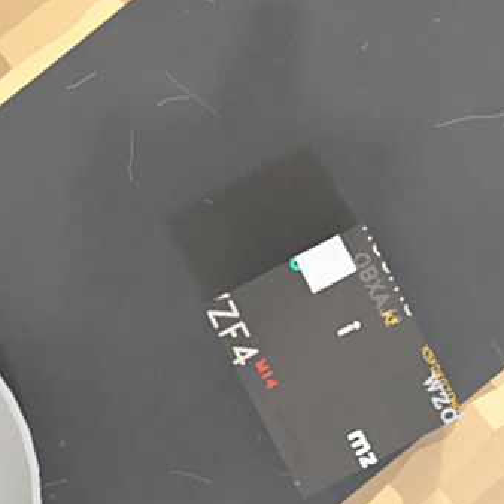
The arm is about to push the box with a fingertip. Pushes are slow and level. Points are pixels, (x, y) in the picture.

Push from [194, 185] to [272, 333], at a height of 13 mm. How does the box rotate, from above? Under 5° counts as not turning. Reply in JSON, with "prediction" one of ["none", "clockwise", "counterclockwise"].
{"prediction": "counterclockwise"}
